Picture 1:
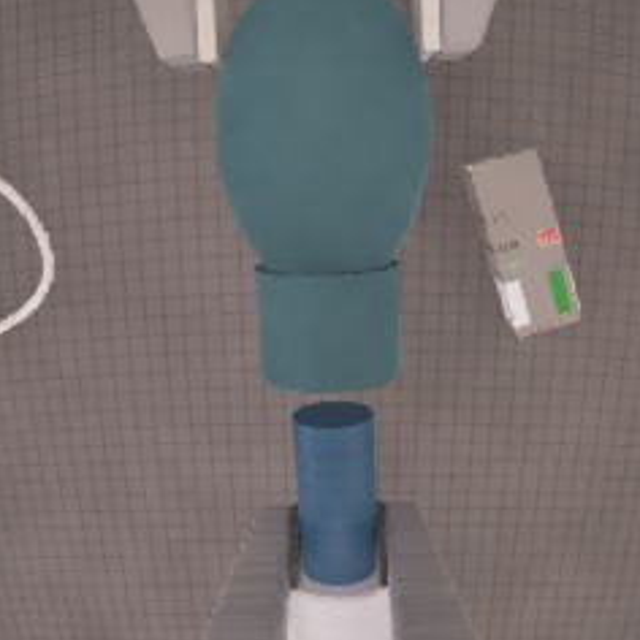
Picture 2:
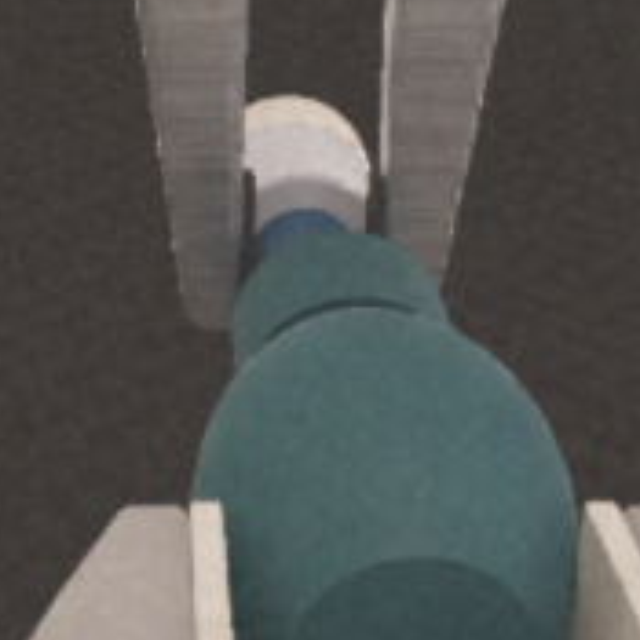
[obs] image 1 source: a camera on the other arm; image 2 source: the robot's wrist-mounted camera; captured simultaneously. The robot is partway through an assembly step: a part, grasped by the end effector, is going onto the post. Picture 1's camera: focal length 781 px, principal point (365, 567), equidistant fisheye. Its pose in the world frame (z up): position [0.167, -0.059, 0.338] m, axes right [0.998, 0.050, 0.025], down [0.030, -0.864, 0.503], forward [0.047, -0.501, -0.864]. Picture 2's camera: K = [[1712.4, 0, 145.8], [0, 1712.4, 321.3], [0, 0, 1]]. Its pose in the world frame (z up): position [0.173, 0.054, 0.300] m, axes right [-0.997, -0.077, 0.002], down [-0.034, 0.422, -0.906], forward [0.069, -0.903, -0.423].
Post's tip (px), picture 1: (332, 413)
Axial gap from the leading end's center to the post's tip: 0.0091 m
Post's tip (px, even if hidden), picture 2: (326, 363)
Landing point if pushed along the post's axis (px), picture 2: (328, 289)
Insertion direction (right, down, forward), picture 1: [0.02, 0.86, 0.52]
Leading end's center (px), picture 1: (330, 372)

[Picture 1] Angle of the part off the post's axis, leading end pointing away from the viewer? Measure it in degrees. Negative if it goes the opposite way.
0
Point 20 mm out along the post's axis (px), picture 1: (327, 285)
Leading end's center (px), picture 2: (337, 327)

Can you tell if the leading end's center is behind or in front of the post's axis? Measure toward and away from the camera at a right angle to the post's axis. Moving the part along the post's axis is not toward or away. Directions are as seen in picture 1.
In front

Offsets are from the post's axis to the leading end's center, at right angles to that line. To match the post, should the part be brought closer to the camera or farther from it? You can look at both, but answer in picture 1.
Farther
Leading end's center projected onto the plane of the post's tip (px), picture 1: (333, 432)
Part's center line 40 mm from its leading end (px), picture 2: (390, 561)
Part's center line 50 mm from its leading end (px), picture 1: (319, 10)

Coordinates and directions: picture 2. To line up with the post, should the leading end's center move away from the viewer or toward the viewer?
Away
